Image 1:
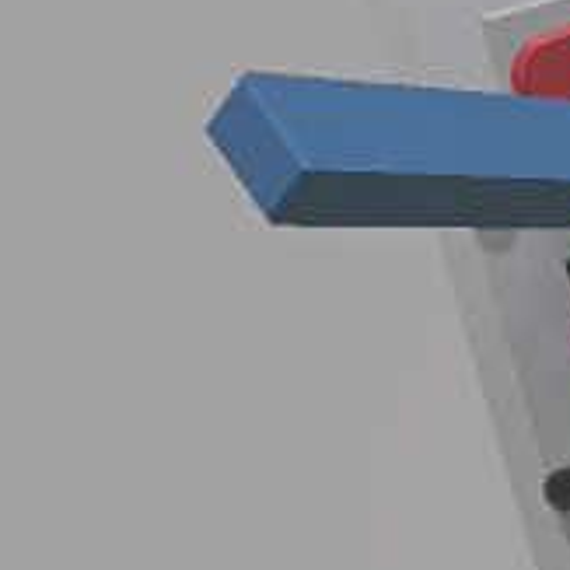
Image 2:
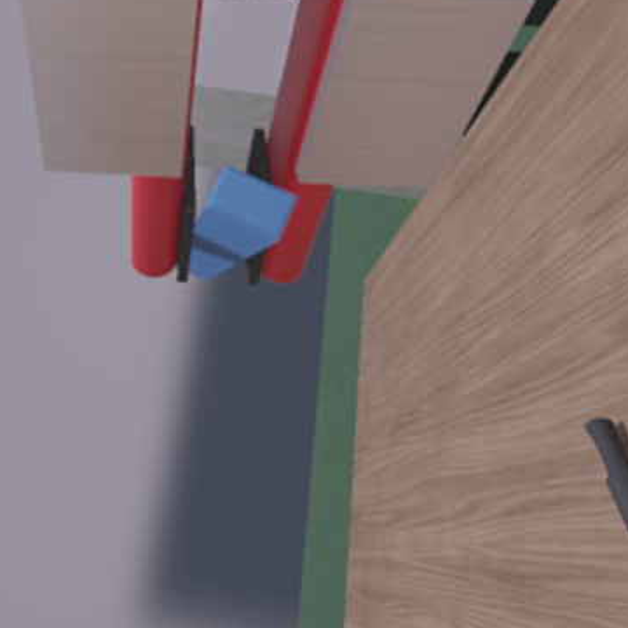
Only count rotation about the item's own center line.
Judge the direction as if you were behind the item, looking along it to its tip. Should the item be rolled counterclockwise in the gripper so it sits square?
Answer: yes
